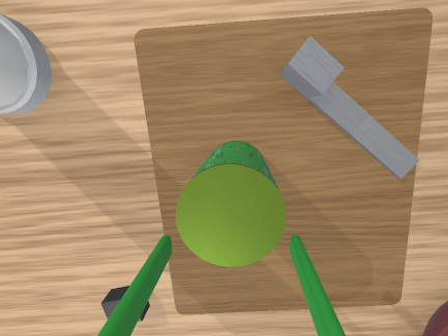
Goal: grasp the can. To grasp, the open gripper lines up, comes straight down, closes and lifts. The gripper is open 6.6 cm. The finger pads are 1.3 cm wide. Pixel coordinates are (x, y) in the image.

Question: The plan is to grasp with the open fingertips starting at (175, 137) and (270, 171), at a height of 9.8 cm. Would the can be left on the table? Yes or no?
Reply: Yes
